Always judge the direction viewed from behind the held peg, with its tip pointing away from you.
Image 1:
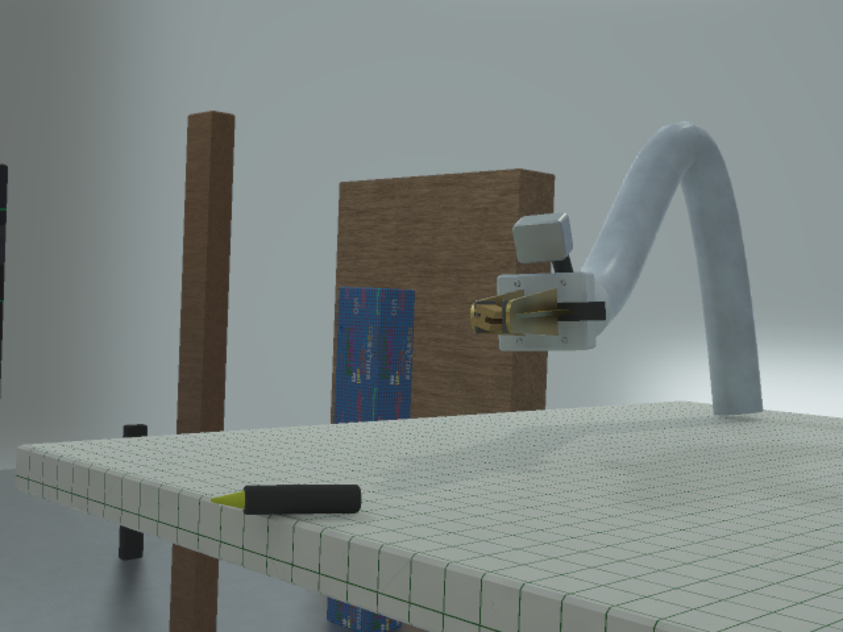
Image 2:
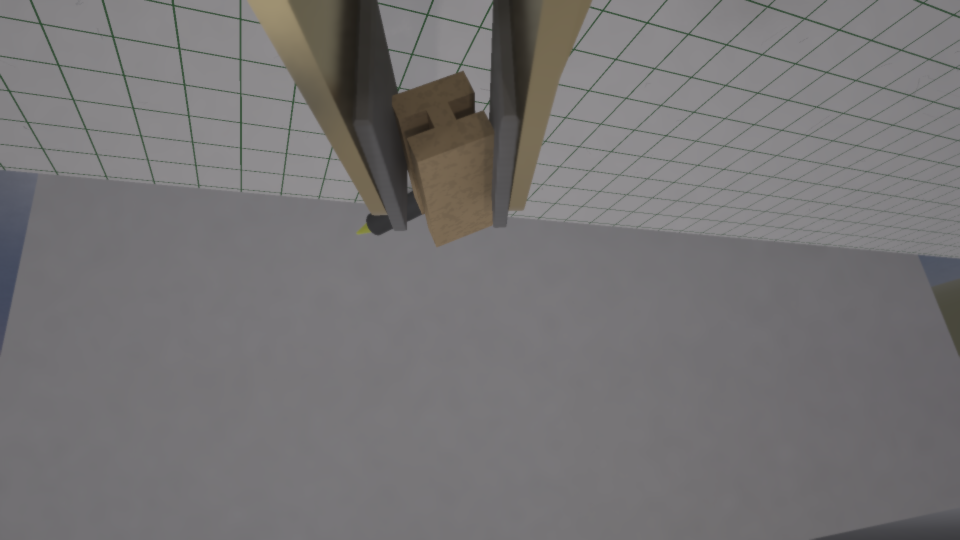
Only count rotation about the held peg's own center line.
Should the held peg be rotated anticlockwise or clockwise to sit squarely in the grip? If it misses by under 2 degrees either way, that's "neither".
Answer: Clockwise
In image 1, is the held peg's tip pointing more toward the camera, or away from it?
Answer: Toward
